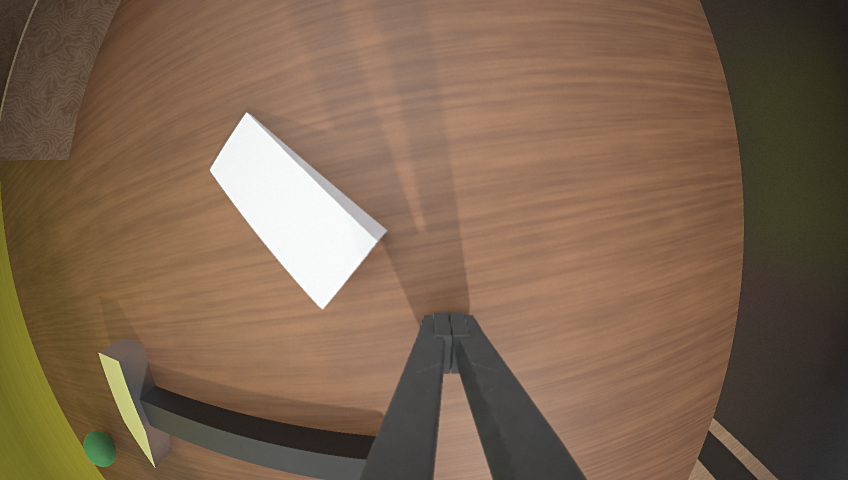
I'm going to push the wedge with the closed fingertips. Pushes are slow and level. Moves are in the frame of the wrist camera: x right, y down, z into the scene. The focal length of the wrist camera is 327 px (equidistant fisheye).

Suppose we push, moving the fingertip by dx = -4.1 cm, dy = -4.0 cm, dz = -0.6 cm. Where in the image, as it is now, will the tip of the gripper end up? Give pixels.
[357, 245]

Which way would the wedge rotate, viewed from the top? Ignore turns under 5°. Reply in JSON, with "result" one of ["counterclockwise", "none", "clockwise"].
{"result": "none"}
